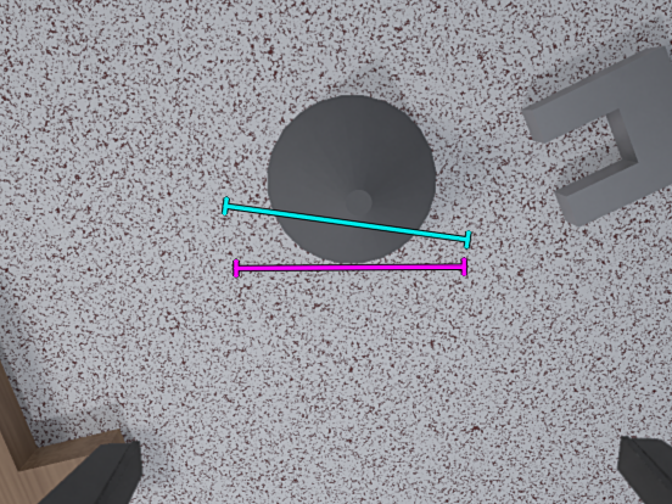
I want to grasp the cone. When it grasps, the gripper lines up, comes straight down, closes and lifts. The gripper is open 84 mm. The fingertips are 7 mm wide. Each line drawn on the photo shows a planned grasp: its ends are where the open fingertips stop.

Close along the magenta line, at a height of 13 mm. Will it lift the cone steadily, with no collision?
No.
